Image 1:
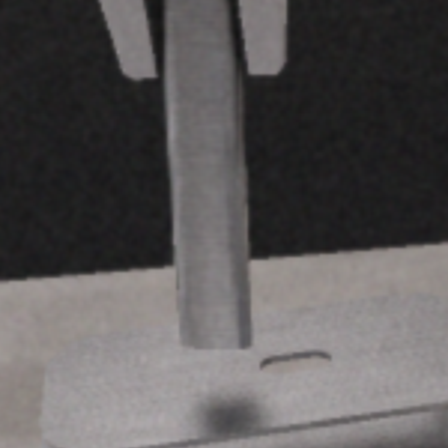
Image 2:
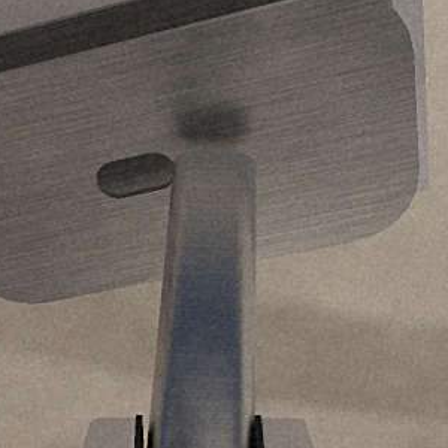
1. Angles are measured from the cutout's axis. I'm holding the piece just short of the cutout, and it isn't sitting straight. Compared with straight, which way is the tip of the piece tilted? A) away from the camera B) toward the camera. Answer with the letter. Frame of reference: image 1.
B
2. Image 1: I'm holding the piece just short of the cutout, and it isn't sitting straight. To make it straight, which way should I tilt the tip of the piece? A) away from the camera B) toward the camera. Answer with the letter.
A
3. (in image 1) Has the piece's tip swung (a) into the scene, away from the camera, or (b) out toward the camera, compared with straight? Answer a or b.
b
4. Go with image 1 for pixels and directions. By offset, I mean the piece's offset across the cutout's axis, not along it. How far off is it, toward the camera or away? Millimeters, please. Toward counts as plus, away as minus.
+3.6 mm
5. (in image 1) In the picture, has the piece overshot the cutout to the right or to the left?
It has overshot to the left.
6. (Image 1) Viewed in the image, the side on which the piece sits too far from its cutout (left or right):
Left
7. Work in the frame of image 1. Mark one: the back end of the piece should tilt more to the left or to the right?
left
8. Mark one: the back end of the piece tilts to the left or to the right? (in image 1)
right
